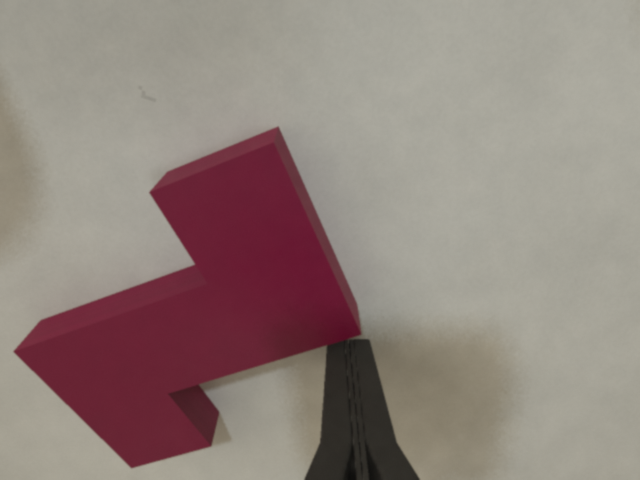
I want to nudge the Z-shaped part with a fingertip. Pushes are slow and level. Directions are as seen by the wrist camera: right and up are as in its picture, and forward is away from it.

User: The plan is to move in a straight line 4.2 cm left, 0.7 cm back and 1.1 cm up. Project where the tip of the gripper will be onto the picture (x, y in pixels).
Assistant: [167, 322]

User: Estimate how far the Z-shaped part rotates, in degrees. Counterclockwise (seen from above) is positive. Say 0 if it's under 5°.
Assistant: 32

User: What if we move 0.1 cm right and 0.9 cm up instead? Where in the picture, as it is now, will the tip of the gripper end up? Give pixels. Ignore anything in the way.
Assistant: [349, 325]

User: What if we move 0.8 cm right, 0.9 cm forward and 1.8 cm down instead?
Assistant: [372, 420]

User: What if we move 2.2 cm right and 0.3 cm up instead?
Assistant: [435, 349]
